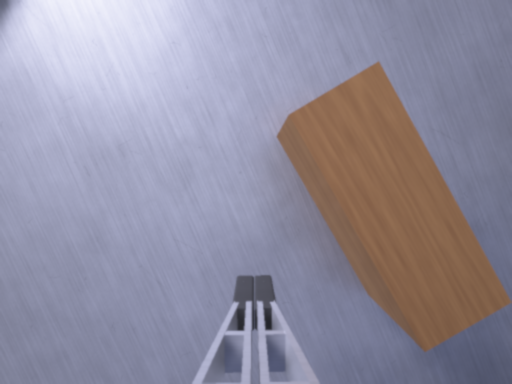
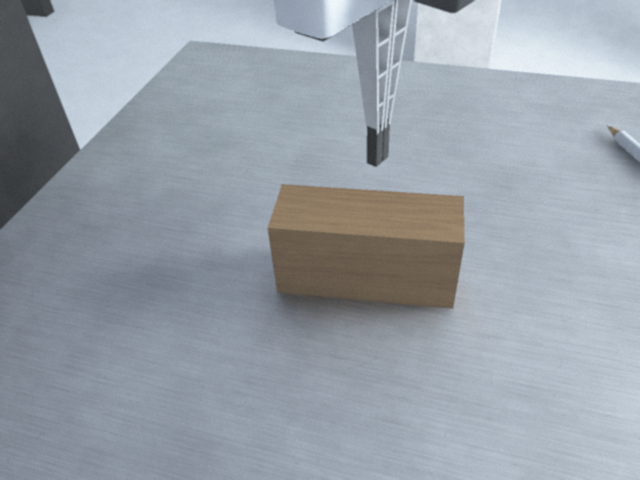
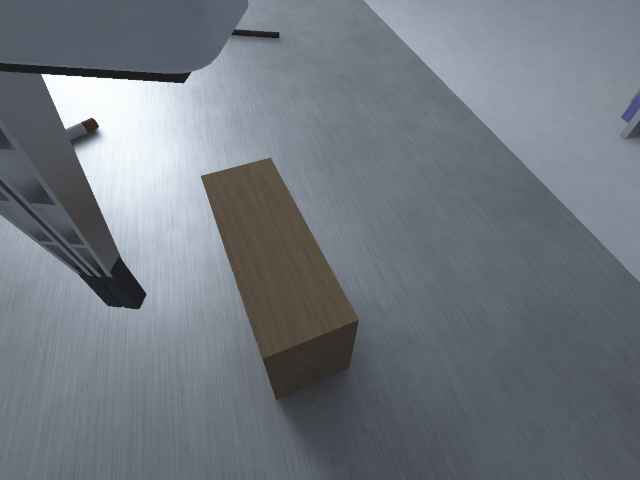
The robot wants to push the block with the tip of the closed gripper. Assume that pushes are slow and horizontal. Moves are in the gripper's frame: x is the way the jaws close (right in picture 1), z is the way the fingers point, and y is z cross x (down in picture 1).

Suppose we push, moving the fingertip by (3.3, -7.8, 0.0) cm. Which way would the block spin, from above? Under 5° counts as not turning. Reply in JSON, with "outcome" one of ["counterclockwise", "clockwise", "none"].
{"outcome": "clockwise"}
